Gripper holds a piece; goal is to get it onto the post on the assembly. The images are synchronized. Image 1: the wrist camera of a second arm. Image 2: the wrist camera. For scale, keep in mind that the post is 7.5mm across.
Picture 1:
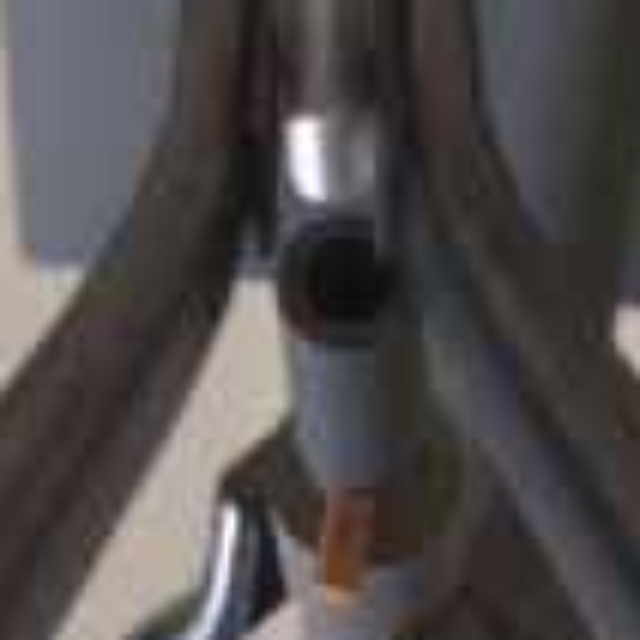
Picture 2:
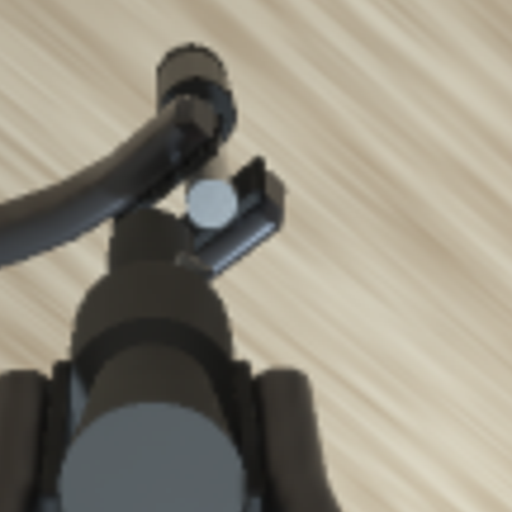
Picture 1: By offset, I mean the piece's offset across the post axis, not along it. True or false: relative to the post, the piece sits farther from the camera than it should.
False
